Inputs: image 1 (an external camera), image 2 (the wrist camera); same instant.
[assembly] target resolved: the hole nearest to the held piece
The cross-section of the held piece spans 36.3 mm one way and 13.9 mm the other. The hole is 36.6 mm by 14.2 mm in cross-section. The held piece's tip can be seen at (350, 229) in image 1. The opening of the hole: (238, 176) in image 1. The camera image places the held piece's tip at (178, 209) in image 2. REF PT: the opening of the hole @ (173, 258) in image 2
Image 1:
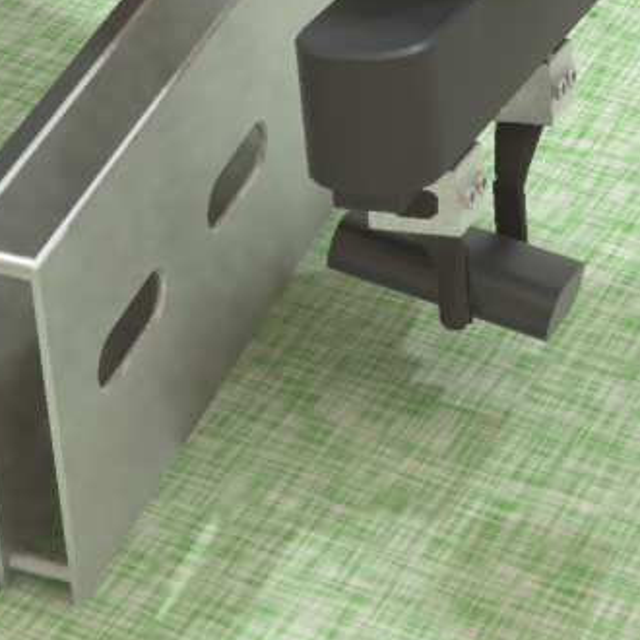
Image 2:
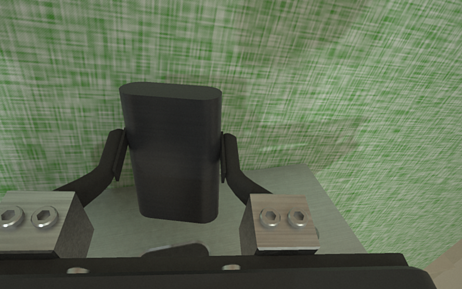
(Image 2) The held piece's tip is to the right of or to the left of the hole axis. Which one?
right
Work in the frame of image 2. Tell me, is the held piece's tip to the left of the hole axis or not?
no
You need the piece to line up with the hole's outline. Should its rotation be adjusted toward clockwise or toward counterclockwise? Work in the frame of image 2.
It should be adjusted toward counterclockwise.
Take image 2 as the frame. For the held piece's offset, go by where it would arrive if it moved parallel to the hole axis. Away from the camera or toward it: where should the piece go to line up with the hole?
Toward it
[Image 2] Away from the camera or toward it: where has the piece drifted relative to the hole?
Away from it
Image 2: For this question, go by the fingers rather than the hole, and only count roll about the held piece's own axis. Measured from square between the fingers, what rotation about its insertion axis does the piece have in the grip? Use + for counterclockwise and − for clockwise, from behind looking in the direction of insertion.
-11°
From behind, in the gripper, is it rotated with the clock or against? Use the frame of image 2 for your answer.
with
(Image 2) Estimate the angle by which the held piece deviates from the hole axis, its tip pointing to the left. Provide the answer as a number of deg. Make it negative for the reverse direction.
-1
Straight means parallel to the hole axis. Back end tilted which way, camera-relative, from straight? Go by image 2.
Away from the camera.
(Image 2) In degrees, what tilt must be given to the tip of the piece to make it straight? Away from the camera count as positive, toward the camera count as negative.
+9°
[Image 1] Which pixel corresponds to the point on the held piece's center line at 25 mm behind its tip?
(445, 261)
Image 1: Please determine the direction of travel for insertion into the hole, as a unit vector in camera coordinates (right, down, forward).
[-0.94, -0.20, 0.27]
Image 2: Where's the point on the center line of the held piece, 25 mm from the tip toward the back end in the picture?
(175, 164)
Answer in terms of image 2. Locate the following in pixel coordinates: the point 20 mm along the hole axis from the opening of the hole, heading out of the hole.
(171, 236)
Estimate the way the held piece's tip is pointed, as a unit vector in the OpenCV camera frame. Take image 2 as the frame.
[-0.04, 0.86, 0.51]
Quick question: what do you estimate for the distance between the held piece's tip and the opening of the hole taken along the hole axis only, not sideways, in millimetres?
31.5
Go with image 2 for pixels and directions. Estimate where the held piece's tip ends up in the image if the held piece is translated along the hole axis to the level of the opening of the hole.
(180, 246)
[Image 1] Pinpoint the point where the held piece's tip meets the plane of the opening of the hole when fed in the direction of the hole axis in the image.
(232, 204)
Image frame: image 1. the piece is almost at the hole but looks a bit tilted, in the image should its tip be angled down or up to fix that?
its tip should be angled down.
